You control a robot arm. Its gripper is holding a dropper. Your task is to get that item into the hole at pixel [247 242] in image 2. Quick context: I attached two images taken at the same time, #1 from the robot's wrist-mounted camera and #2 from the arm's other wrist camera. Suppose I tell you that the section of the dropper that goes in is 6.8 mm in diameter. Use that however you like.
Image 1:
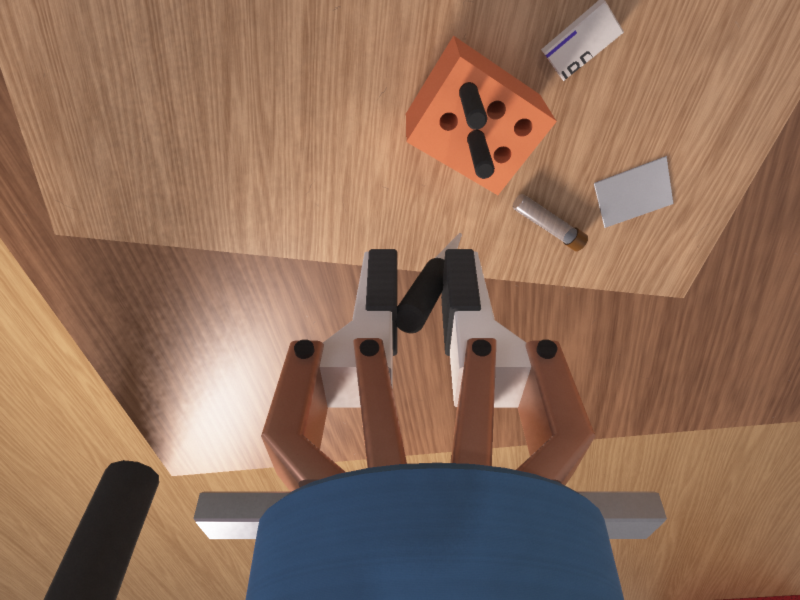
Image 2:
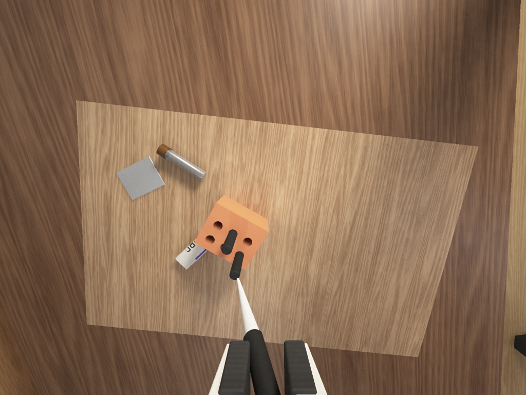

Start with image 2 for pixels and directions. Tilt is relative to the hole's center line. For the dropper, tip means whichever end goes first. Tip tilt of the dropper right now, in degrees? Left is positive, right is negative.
+19°
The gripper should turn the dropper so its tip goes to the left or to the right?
So the tip goes to the right.
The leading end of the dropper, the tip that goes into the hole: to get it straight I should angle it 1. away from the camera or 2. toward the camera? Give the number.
1
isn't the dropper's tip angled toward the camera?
yes
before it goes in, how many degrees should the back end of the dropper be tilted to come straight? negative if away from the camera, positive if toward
+9°
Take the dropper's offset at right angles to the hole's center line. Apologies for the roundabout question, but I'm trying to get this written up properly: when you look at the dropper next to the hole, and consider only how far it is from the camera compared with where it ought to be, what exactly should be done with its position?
Move it farther from the camera
